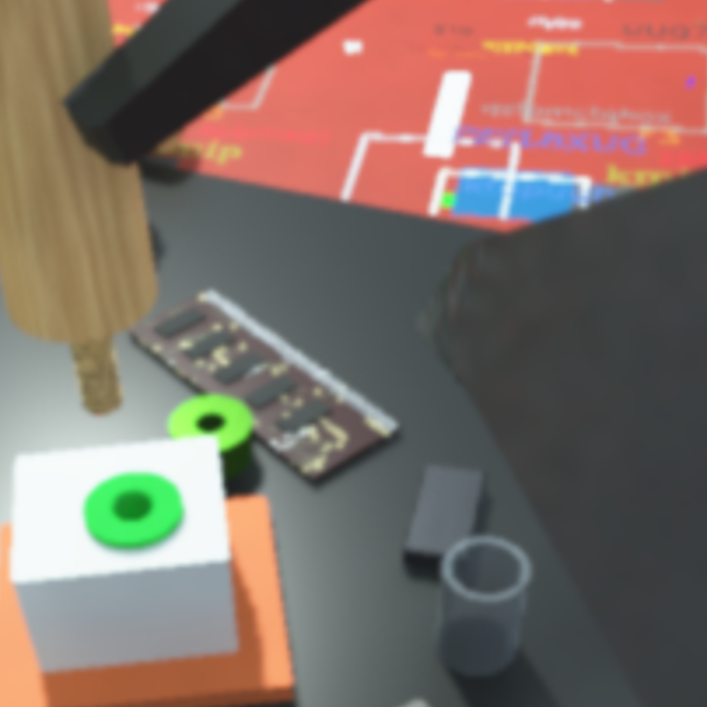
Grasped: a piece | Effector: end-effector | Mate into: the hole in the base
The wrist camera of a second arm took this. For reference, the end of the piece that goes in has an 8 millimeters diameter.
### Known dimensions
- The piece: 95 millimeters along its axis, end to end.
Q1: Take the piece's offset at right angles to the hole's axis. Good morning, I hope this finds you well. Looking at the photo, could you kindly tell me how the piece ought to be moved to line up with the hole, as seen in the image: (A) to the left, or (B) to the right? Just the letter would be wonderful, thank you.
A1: B
